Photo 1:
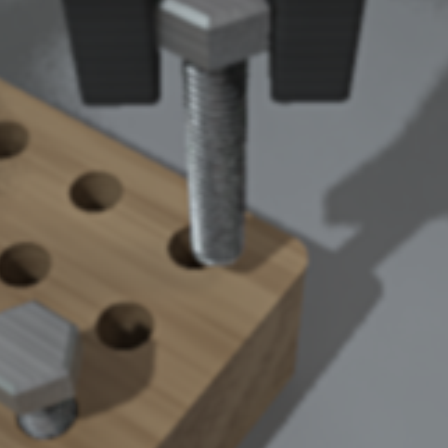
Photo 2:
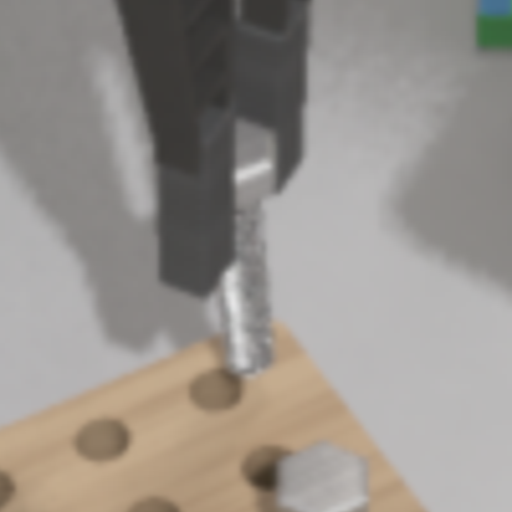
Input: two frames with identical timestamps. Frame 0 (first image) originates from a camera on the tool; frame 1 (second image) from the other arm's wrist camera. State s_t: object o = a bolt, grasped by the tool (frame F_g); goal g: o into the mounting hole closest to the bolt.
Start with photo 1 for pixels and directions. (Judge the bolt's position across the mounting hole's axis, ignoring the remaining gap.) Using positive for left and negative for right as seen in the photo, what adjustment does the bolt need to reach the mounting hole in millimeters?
+3.4 mm
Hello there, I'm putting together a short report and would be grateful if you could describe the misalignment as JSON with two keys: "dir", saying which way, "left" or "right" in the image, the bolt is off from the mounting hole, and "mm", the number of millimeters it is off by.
{"dir": "right", "mm": 3.4}
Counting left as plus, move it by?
3.4 mm
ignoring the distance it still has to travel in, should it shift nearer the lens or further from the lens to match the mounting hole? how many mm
further from the lens, 4.8 mm
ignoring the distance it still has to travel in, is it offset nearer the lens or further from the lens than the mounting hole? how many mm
nearer the lens, 4.8 mm
